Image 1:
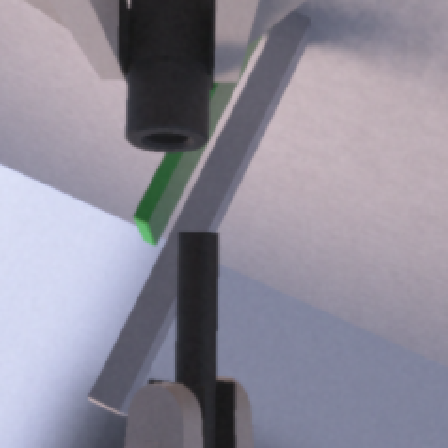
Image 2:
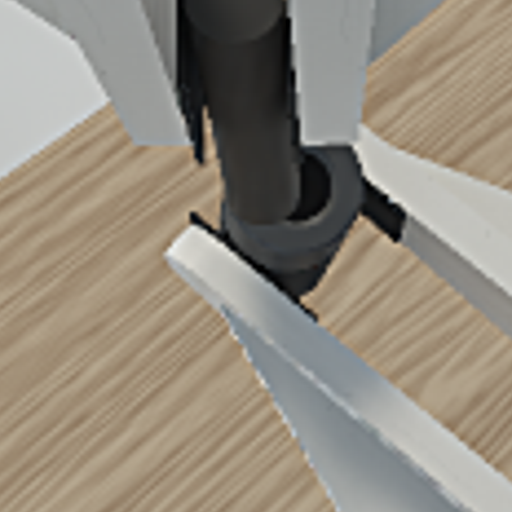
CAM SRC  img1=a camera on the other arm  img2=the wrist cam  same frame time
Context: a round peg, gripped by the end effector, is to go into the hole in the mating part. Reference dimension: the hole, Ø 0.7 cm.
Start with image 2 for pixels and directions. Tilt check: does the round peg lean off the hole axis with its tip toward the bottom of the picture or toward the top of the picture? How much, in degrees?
down, 5 degrees
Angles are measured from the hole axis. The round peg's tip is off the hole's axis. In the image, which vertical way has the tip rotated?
Down
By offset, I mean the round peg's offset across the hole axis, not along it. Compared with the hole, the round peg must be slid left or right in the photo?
Right
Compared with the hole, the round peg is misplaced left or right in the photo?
Left
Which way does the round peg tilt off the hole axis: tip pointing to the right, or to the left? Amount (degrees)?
right, 5 degrees
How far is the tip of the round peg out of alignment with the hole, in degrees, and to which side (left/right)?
5 degrees, right
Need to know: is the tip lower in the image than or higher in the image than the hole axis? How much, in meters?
lower, 0.003 m
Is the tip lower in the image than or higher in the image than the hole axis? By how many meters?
lower, 0.003 m
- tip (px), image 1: (198, 232)
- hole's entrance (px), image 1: (167, 141)
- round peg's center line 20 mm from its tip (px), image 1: (196, 363)
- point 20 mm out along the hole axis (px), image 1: (164, 266)
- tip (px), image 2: (262, 189)
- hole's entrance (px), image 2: (295, 184)
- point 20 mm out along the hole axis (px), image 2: (312, 136)
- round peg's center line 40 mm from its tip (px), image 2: (236, 10)
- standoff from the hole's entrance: 0.015 m
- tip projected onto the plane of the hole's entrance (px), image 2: (254, 220)
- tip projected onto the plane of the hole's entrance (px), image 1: (200, 143)
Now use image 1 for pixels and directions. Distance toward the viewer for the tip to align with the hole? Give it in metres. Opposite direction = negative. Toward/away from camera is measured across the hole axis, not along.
0.000
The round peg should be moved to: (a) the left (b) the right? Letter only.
a
